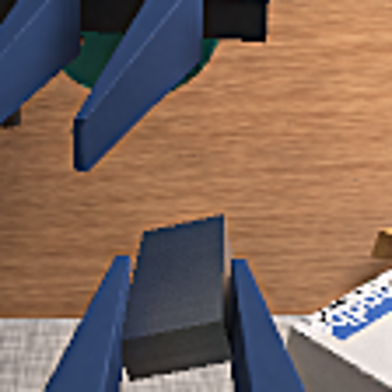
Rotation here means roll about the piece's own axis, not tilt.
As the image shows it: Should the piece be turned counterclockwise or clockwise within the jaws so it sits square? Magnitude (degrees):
Clockwise, 16 degrees
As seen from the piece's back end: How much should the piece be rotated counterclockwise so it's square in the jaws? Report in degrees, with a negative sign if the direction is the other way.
-16
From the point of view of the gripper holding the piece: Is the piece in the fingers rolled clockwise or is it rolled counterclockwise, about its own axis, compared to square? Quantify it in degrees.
Counterclockwise, 16 degrees
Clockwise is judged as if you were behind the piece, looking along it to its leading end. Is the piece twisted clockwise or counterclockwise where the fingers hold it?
Counterclockwise
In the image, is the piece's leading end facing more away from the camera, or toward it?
Away
